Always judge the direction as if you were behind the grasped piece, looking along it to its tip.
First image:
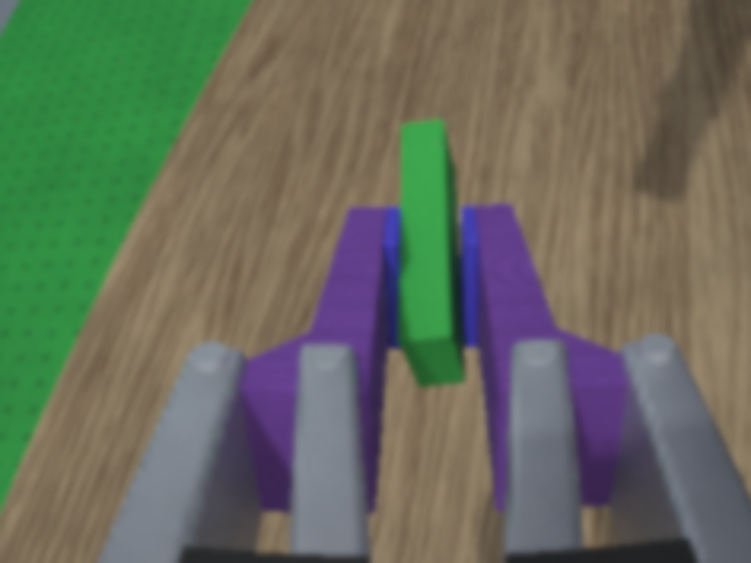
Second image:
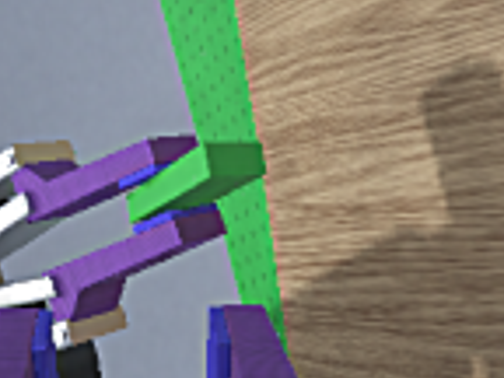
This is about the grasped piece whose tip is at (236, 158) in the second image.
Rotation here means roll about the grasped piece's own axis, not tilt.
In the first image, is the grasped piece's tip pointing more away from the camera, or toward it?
away
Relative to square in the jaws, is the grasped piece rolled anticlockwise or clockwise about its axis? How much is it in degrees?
anticlockwise, 10°
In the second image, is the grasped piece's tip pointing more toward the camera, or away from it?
toward
